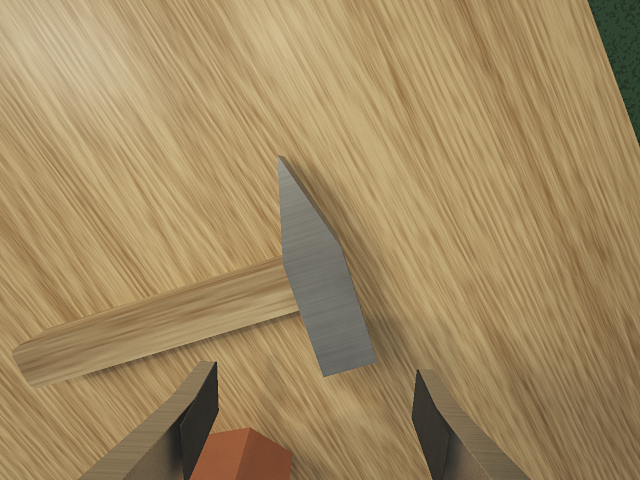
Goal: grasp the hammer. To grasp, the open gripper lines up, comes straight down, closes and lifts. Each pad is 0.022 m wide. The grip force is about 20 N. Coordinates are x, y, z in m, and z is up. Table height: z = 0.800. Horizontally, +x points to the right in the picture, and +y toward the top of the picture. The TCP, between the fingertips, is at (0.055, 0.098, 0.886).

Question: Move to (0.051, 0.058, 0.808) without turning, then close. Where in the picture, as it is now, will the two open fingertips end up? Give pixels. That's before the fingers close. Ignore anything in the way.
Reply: (253, 362) and (371, 367)

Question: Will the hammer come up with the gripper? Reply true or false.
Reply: false
